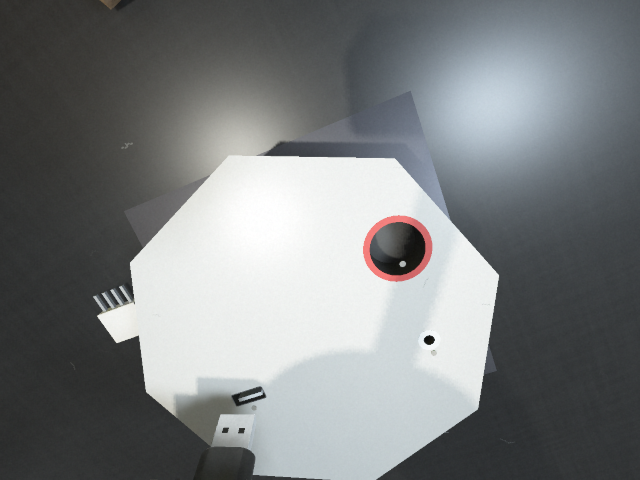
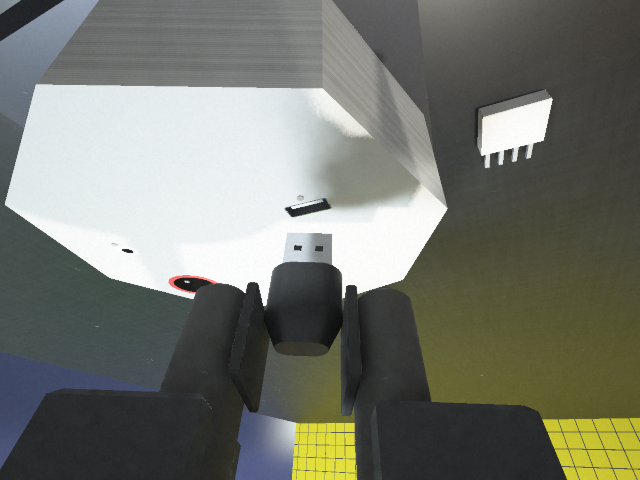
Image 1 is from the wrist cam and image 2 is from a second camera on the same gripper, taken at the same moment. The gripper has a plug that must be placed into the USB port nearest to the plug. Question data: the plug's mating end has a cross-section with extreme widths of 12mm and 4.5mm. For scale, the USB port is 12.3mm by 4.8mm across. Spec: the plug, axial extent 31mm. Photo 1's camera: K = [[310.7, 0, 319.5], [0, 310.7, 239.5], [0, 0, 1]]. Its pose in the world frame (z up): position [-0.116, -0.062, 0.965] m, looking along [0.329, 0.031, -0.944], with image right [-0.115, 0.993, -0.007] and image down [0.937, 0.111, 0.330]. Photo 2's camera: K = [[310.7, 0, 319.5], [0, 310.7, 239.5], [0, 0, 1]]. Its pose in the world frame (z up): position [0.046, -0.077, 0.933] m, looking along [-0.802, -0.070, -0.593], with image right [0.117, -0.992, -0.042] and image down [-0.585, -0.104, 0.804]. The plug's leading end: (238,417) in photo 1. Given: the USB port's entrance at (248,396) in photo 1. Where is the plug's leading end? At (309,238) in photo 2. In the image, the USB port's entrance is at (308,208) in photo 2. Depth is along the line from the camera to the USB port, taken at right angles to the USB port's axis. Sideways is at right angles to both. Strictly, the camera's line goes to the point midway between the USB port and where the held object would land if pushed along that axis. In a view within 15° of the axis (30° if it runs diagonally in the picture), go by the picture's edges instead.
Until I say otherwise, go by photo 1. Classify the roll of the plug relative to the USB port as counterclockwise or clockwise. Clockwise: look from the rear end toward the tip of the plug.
Clockwise
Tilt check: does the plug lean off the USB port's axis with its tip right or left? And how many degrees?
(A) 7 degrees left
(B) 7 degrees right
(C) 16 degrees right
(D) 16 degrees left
A
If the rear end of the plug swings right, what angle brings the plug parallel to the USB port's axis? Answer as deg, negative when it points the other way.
-7
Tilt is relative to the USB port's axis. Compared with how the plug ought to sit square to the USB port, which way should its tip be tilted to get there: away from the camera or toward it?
Away from the camera
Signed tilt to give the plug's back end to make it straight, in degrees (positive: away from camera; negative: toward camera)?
-12°
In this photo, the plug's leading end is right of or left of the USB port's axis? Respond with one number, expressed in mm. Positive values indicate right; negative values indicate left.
-0.6
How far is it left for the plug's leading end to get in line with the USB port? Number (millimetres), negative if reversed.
-0.6
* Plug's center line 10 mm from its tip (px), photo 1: (230,448)
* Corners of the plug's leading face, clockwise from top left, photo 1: (220,413), (255,414), (256,422), (222,421)
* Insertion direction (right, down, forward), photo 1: [0.05, -0.23, 0.97]
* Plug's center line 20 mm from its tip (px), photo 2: (304,302)
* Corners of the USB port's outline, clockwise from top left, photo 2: (284,208), (325,198), (331,208), (292,217)
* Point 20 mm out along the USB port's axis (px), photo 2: (306,272)
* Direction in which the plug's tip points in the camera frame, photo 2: [0.03, -0.72, 0.70]
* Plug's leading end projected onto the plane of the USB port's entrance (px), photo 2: (310,207)
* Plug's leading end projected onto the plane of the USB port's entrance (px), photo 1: (246,396)
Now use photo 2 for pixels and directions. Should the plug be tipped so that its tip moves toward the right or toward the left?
Its tip should move toward the left.
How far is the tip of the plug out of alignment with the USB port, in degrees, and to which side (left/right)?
2 degrees, right
